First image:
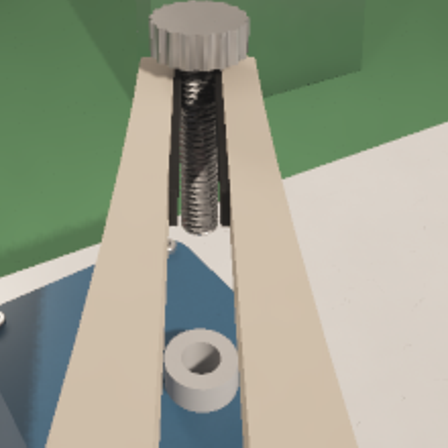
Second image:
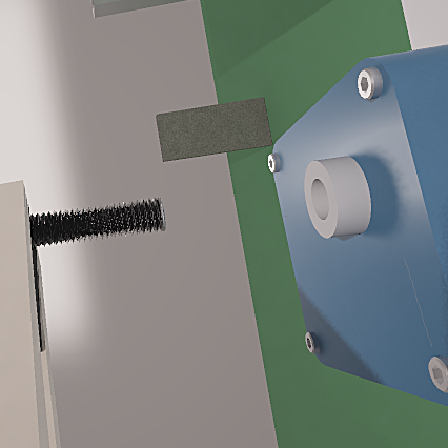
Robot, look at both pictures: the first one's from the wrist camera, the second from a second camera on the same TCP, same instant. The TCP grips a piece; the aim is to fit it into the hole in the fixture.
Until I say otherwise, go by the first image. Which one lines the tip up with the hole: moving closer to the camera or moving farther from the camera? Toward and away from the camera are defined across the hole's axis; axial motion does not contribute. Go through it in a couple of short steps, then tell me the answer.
The first image: tip at (199, 224), hole at (201, 357)
The second image: tip at (162, 213), hole at (319, 199)
Let g be the gap along the axis, d the offset away from the first image's camera, and s the offset to the right in the first image
s ≈ -0.1 mm
In the first image it looks 24.4 mm out along the axis: 0.7 g + 0.71 d = 24.4
In the second image it looks 30.6 mm out along the axis: 0.94 g + 0.3 d - 0.16 s = 30.6
Solving: g = 31.5 mm, d = 3.3 mm
Final answer: closer
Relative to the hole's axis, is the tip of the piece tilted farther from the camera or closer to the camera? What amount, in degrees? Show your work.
Tip at (199, 224)
30 mm back along its center line: (199, 94)
If it were straight, that would be at (198, 94)
The difference has a component of 0.1 px farther from the camera
At about 2.33 px/mm, that's 0.1 / 2.33 = 0.0 mm
Its back end leans asin(0.0 / 30) = 0° that way
Final answer: 0°
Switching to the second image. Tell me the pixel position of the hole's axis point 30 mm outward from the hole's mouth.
(172, 219)
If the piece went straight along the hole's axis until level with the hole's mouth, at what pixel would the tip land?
(313, 193)
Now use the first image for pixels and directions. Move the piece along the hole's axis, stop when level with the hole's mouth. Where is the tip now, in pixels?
(200, 346)
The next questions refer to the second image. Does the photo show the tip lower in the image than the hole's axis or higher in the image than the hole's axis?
higher
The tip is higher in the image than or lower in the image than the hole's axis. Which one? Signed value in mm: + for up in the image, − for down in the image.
1.4
